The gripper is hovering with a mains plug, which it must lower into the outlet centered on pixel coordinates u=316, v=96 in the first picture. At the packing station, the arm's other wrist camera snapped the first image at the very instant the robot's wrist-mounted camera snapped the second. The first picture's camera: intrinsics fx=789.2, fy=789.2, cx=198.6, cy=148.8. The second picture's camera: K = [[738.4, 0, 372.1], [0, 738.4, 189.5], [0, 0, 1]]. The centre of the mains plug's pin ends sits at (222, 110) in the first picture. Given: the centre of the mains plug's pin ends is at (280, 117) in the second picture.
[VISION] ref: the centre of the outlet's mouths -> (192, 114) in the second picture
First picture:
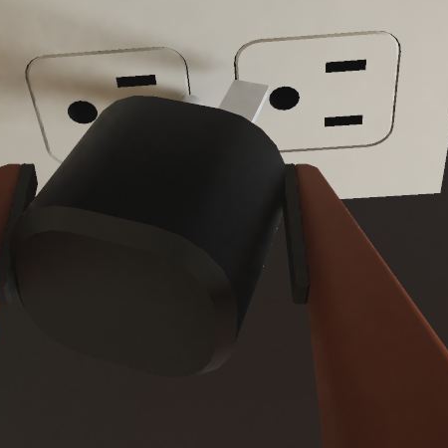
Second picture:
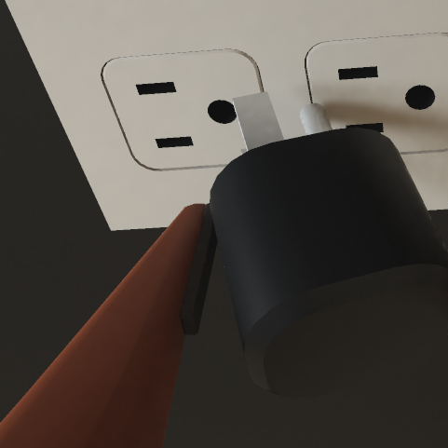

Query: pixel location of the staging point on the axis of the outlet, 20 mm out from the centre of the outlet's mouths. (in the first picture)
(329, 171)
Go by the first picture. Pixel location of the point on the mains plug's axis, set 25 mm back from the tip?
(177, 192)
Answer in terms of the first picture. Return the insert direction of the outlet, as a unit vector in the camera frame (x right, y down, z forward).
[0.00, -0.67, 0.74]
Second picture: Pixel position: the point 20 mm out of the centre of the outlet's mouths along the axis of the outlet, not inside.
(170, 183)
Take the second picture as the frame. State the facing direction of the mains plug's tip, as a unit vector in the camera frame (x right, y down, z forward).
[-0.31, -0.71, 0.63]
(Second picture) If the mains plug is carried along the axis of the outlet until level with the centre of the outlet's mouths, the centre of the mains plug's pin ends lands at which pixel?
(281, 109)
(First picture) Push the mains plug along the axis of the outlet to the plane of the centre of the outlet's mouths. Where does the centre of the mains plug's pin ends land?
(222, 101)
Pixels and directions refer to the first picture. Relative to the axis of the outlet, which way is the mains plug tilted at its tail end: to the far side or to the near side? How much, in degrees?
9° to the near side
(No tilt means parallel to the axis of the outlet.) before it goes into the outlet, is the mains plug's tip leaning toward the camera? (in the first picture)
no
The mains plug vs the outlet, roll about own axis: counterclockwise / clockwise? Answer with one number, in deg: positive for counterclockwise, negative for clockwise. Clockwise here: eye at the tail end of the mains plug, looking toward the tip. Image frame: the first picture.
-5
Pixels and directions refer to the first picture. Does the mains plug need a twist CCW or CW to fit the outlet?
It needs a 5° twist CCW.
